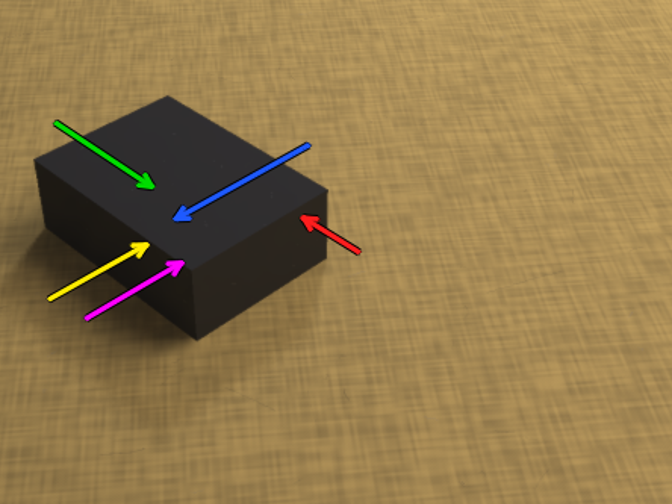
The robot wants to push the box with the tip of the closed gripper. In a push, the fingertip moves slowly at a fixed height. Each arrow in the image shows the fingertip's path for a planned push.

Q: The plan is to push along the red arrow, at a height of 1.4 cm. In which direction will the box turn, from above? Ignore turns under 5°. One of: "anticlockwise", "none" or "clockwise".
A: anticlockwise
